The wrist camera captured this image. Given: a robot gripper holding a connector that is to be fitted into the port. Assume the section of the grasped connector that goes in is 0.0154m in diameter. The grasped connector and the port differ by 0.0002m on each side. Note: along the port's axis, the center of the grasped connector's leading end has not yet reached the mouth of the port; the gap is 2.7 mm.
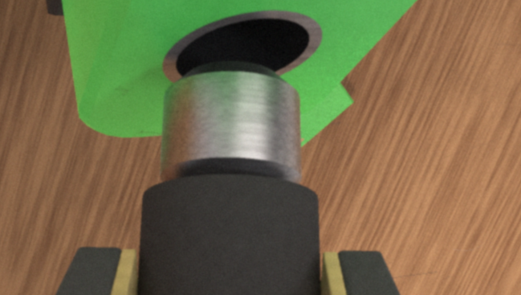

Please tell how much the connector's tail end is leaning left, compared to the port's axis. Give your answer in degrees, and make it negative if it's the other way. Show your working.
Tip at [232, 81]
20 mm back along its center line: [229, 255]
If it were straight, that would be at [272, 251]
The difference has a component of 42.4 px left
At about 9.54 px/mm, that's 42.4 / 9.54 = 4.4 mm
Its tail end leans asin(4.4 / 20) = 13° that way, so its tip points right
Answer: 13
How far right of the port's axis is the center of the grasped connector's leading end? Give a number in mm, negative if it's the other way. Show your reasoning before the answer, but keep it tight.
Tip at [232, 81], port at [243, 53]
Gap along the axis ≈ 2.7 mm
Pushed straight in, it lands at [227, 60]
Its miss has a component of 16.8 px left
Scale that way ≈ 8.65 px/mm
Offset = 16.8 / 8.65 = 1.9 mm
Answer: -1.9
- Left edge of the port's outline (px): [176, 69]
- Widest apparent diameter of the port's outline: 137 px
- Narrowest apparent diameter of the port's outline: 60 px
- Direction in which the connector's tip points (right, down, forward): [0.01, -0.93, 0.38]
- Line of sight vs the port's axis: 64°
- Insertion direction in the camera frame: [-0.21, -0.90, 0.38]
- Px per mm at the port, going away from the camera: 3.8
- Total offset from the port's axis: 2.1 mm
